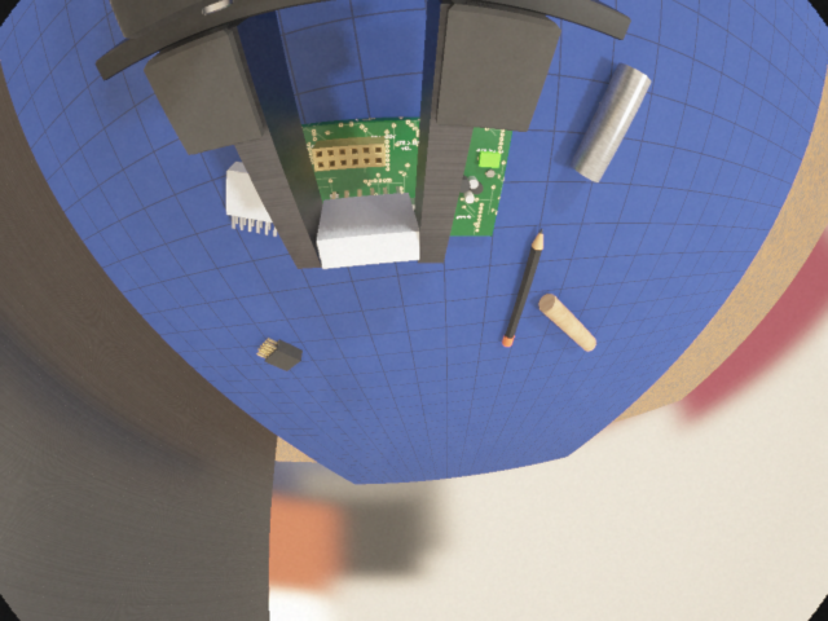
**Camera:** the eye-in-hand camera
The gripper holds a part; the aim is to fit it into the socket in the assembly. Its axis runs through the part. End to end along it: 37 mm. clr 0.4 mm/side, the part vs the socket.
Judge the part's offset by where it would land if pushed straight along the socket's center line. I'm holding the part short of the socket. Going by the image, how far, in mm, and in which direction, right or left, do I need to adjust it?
10.6 mm, left

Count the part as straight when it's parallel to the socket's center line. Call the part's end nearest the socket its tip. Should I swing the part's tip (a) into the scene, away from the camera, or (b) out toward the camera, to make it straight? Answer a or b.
b

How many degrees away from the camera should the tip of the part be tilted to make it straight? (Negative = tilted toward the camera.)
-2°

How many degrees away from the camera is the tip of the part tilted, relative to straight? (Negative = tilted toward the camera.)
2°

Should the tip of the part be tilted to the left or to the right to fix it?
The tip should be tilted to the right.

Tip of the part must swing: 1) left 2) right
2

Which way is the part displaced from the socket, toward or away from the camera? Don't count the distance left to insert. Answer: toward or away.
away

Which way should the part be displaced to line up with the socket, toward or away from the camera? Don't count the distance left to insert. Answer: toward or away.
toward
